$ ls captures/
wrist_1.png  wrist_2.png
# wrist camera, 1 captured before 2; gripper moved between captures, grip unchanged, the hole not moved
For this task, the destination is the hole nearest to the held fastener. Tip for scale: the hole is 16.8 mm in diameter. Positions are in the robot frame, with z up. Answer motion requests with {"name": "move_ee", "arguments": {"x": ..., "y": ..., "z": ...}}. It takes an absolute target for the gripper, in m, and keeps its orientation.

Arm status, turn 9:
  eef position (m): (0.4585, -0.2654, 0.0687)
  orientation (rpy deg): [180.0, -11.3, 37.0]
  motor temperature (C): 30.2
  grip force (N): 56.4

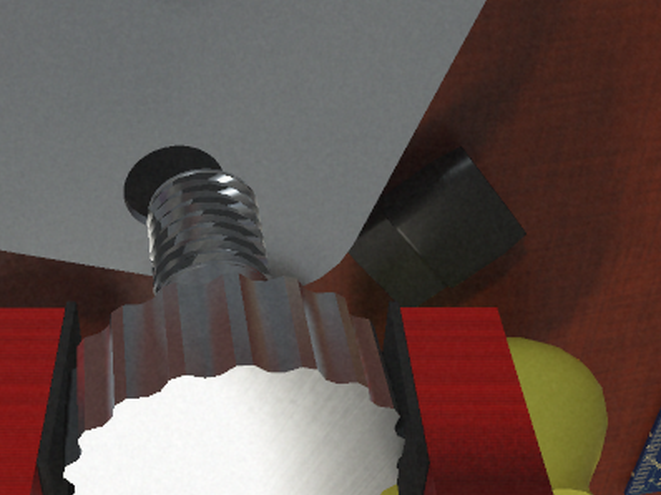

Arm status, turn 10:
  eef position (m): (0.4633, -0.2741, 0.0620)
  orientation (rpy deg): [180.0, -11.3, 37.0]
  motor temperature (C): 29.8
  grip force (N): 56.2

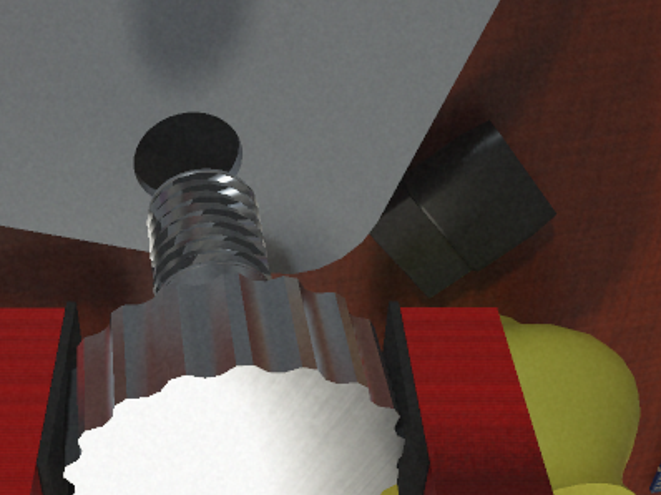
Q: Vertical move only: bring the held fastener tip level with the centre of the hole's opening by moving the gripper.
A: {"name": "move_ee", "arguments": {"x": 0.4633, "y": -0.2741, "z": 0.0498}}
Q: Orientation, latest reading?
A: [180.0, -11.3, 37.0]
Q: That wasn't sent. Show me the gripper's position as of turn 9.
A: (0.4585, -0.2654, 0.0687)
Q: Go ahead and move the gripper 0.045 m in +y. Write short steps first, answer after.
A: Now at (0.4633, -0.2741, 0.0620)
Move by (0.0000, 0.0450, 0.0000)
x: 0.4633 + 0.0000 = 0.4633
y: -0.2741 + 0.0450 = -0.2291
z: 0.0620 + 0.0000 = 0.0620
=> {"name": "move_ee", "arguments": {"x": 0.4633, "y": -0.2291, "z": 0.0620}}
